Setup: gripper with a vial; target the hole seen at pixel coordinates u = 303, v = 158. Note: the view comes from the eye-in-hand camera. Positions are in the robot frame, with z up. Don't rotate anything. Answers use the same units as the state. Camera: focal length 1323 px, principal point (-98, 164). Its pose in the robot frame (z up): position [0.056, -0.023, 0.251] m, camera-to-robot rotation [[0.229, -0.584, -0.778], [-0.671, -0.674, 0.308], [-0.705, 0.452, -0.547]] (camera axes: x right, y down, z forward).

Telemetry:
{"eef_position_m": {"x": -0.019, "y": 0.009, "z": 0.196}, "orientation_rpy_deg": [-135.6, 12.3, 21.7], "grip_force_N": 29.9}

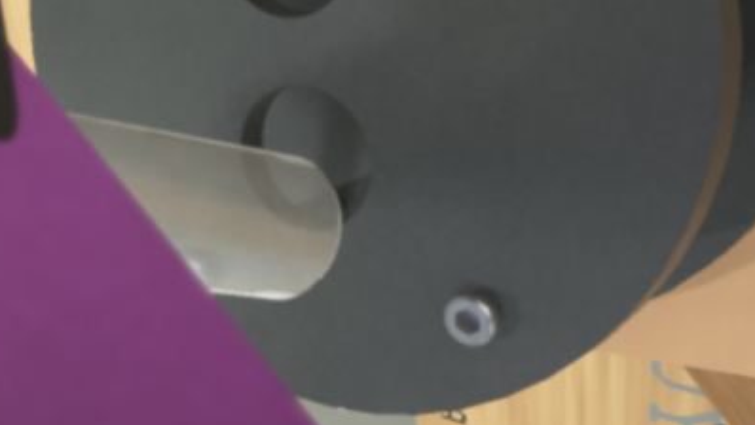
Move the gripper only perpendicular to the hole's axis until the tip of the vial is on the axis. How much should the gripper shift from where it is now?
{"x": -0.008, "y": 0.009, "z": 0.000}
